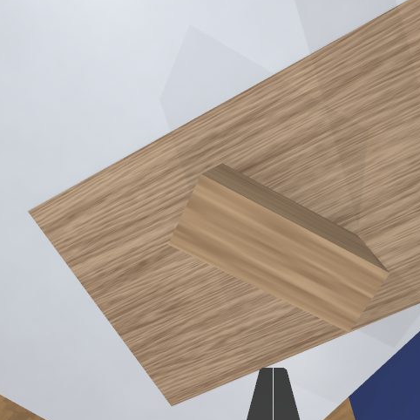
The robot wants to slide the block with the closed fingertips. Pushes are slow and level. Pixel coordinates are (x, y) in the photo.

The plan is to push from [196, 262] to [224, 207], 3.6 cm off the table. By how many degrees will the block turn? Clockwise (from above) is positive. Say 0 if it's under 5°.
21
